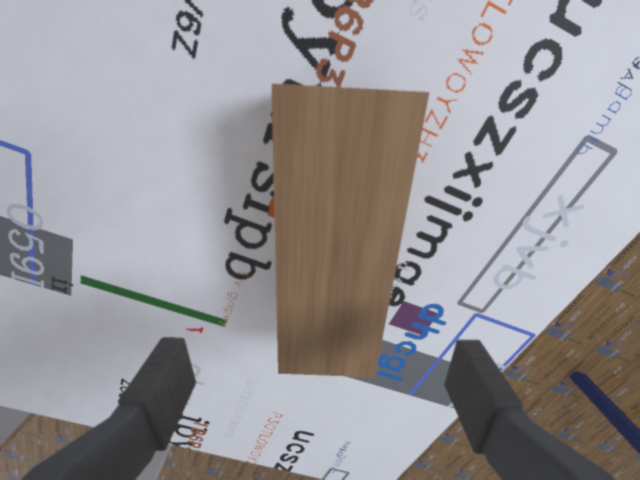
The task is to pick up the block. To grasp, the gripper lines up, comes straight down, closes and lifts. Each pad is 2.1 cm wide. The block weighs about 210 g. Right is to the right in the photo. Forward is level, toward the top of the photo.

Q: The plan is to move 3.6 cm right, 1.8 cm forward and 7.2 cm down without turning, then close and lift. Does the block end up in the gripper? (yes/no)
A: no

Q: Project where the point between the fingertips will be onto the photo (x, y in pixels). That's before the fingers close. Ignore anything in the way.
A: [383, 235]

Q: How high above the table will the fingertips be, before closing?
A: 0.9 cm
